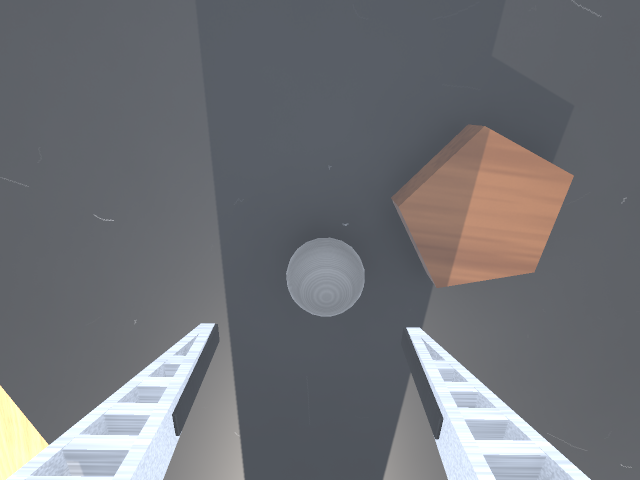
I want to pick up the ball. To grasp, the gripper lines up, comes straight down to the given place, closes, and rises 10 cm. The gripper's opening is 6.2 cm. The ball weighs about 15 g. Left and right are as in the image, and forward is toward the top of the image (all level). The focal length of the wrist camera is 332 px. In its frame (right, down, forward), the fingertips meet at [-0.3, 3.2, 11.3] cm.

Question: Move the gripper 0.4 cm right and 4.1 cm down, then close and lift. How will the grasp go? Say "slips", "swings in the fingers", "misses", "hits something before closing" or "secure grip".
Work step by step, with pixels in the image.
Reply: Open fingertips: [253, 276] and [389, 279]
Their height above the table: 2.1 cm
Way in: clear.
The fingers overlap it by 1.5 cm from their tips.
Width at the pads: 3.4 cm
Once gripped, the pads press on it about 10° from head-on.
Weight: about 15 g
Center of mass: [325, 276], 0.1 cm horizontally from the middle of where it's gripped
The pads can hold that.
Answer: secure grip

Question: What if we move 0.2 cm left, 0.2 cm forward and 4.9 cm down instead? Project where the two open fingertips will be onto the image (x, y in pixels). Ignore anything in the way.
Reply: [243, 264] and [374, 267]

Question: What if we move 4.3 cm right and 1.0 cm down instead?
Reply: [343, 315] and [511, 318]

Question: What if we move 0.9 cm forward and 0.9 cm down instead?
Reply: [222, 294] and [398, 298]

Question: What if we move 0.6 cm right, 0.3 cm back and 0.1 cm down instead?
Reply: [239, 338] and [418, 341]
